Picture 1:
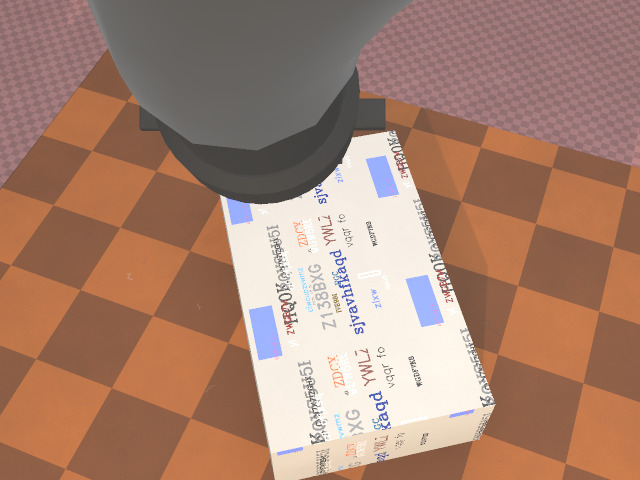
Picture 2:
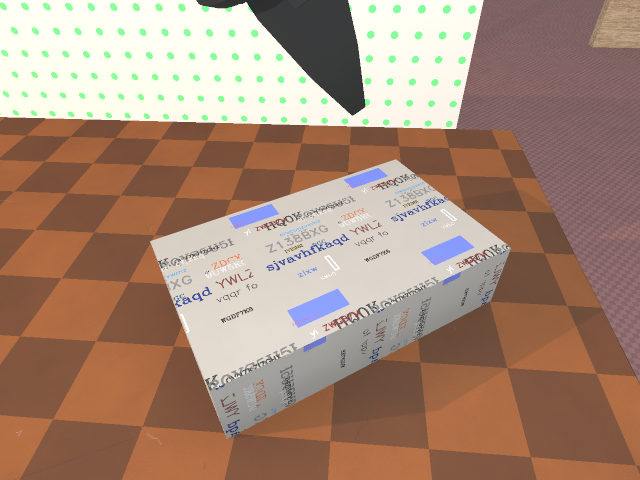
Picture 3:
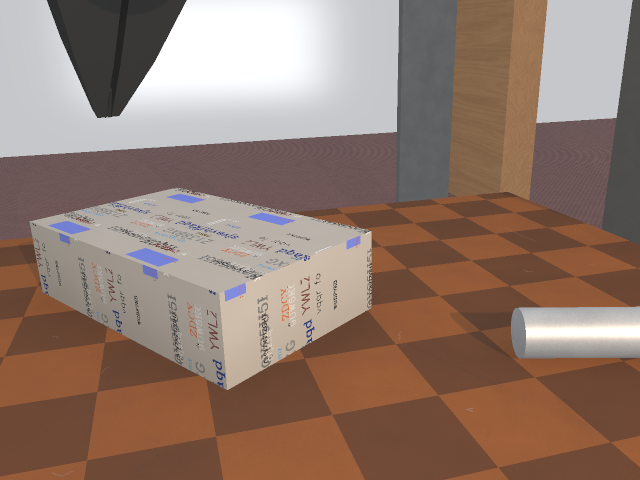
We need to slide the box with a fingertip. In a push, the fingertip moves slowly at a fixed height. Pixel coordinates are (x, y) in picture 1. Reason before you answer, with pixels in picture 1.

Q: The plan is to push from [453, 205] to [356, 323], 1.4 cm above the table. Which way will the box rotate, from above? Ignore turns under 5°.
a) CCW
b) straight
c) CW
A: Center of mass: [340, 293]
Looking along the push, its line passes 1.6 cm left of the center of mass.
Pushing on the left turns it clockwise.
Answer: c
